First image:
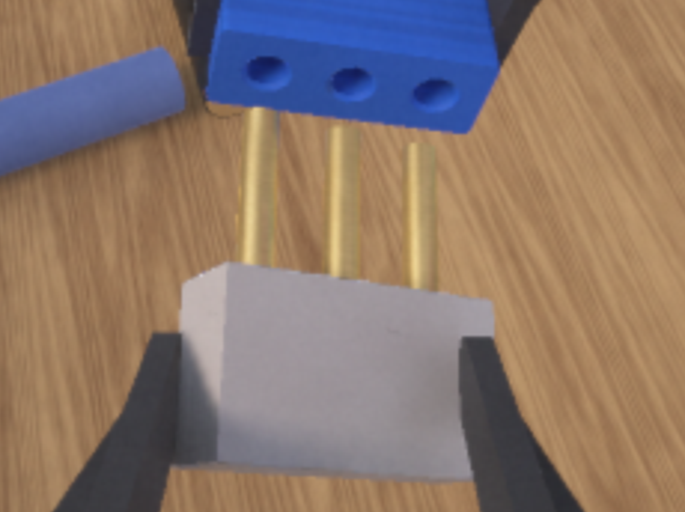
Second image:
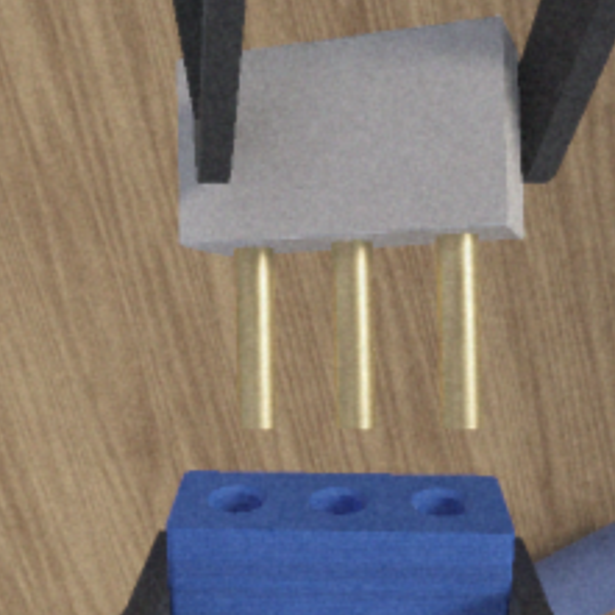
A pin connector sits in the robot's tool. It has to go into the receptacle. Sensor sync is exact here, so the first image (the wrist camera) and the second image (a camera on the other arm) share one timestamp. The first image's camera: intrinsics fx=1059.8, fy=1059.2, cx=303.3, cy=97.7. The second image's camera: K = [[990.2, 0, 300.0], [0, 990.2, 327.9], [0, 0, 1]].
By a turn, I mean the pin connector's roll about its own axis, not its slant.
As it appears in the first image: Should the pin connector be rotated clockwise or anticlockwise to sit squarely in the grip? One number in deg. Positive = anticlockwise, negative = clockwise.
29
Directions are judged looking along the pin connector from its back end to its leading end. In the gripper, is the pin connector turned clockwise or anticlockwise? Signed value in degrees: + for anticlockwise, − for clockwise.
-29
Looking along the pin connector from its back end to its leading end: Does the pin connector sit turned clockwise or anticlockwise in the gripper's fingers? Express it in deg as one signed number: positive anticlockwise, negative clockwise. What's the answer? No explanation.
-29
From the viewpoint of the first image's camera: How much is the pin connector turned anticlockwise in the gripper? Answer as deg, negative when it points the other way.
-29
